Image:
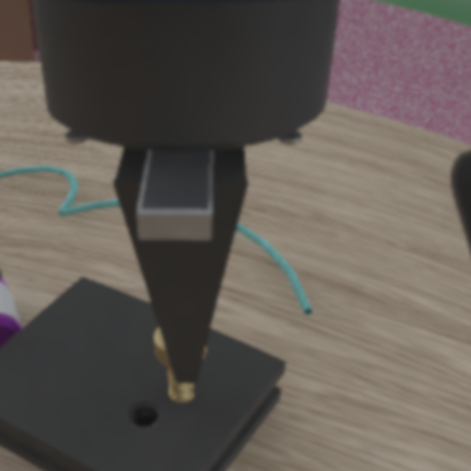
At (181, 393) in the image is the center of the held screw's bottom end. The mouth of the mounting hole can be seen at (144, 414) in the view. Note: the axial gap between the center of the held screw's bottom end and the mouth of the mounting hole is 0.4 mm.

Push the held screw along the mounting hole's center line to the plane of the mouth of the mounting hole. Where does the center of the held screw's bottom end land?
(181, 394)
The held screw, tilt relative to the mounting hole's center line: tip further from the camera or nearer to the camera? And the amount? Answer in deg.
Further, 1°
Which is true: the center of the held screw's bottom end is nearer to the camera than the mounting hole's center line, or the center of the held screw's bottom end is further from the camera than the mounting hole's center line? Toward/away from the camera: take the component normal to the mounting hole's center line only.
Further
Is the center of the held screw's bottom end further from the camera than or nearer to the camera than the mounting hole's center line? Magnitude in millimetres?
Further, 7.4 mm
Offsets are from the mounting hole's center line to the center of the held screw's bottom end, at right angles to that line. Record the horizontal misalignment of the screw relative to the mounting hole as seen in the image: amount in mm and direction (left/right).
12.4 mm right
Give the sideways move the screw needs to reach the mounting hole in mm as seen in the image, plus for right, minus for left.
-12.4 mm
